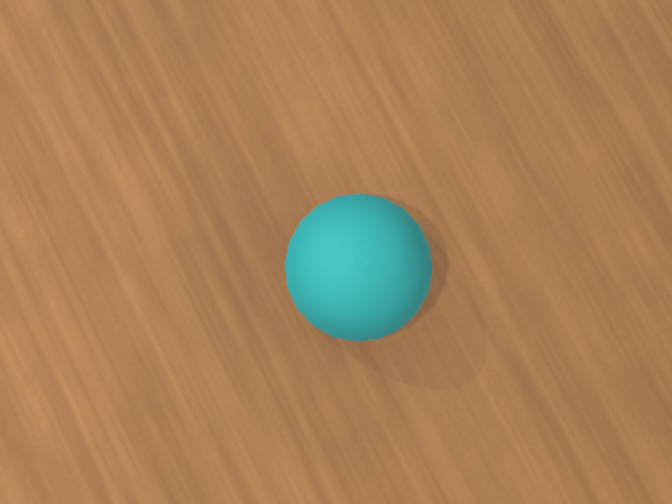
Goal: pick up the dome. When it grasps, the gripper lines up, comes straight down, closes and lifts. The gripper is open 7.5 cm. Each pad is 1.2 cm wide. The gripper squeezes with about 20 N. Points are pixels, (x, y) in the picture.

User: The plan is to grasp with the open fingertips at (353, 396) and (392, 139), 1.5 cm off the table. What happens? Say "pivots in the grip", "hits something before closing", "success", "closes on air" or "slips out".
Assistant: slips out
